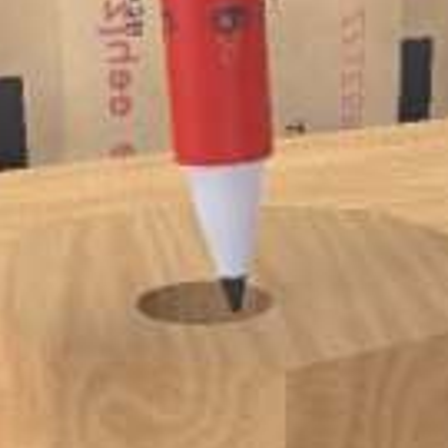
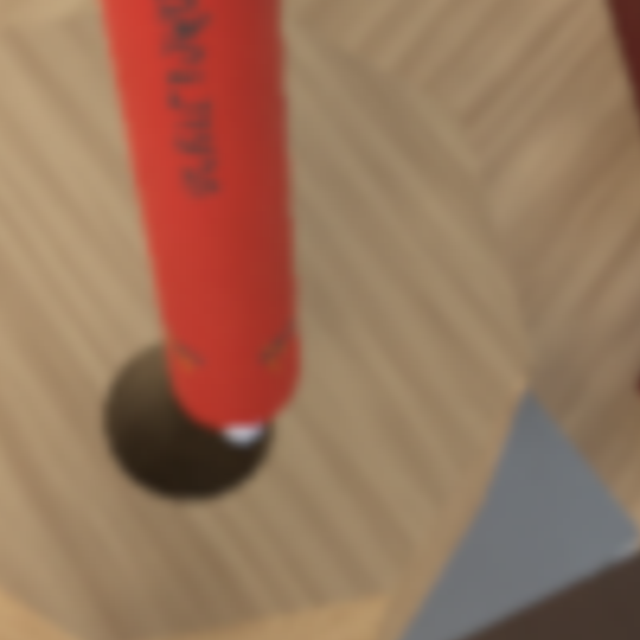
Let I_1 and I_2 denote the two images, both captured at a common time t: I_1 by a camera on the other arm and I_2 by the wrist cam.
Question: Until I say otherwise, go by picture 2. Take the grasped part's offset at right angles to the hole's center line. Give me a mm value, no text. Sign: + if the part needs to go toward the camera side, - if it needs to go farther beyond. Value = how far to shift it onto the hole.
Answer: -2
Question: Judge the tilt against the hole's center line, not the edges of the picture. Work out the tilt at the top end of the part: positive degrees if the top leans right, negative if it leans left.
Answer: -4°
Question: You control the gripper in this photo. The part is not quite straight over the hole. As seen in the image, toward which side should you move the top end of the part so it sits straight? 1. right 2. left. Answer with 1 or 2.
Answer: 1
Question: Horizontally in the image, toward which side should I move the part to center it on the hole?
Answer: The left.
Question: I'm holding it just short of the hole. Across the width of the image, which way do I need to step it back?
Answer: To the left.
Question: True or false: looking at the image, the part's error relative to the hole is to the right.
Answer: True
